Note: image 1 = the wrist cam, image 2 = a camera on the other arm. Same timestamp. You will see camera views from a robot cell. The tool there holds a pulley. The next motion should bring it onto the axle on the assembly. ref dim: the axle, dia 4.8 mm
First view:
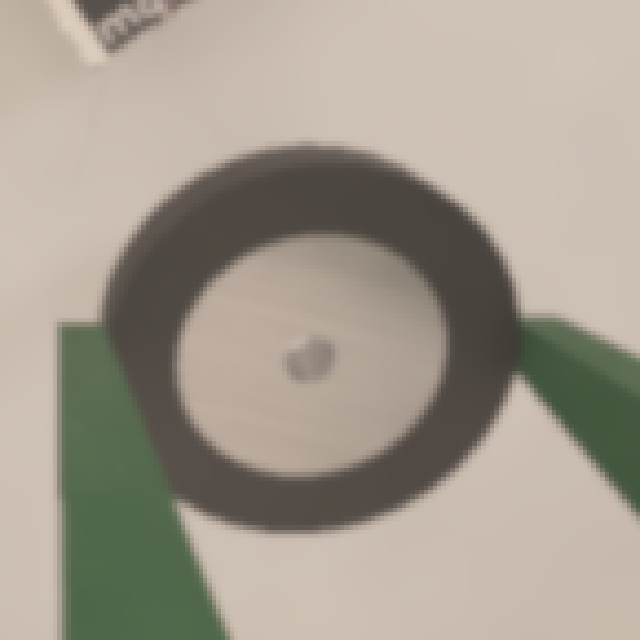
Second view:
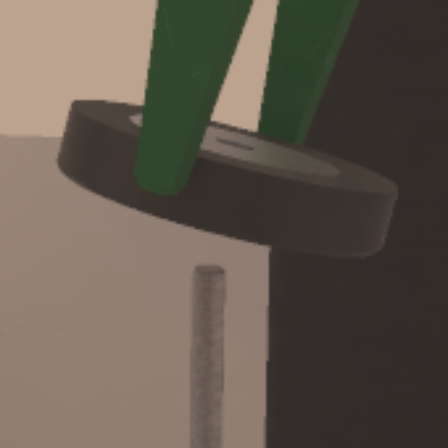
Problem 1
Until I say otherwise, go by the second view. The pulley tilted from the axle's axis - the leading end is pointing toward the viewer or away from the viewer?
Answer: toward
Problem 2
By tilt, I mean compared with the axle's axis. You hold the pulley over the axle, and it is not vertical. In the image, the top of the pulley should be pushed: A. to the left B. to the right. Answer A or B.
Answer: A
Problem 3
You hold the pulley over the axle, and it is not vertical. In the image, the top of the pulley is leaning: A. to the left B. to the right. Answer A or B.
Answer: B
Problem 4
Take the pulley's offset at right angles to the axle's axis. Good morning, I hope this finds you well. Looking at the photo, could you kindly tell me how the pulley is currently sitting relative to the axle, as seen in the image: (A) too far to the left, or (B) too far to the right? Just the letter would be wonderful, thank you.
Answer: B
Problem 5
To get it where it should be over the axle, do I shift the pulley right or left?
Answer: left
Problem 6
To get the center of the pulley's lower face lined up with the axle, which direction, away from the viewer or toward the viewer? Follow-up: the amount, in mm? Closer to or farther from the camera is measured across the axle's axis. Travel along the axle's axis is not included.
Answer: 1 mm away
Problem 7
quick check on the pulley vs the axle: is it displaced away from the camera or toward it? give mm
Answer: toward the camera, 1 mm
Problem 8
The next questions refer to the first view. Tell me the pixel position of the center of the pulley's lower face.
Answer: [289, 328]
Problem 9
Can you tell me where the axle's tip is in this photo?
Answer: [284, 304]
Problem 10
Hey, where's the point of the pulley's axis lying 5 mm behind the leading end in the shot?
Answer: [300, 345]
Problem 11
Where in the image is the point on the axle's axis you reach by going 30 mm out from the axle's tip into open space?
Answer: [319, 352]
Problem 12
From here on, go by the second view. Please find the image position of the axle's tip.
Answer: [208, 267]
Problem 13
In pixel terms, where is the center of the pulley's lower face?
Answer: [218, 207]
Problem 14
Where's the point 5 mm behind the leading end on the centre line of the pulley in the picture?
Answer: [227, 173]
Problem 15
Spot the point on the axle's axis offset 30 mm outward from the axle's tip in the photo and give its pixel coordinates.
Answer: [210, 58]
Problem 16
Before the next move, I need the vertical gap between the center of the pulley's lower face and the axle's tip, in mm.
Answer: 9
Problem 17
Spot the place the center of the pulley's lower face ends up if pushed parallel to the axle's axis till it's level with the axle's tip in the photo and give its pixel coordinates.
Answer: [217, 269]
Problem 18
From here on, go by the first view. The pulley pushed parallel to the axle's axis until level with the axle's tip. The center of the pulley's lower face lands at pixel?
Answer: [280, 315]
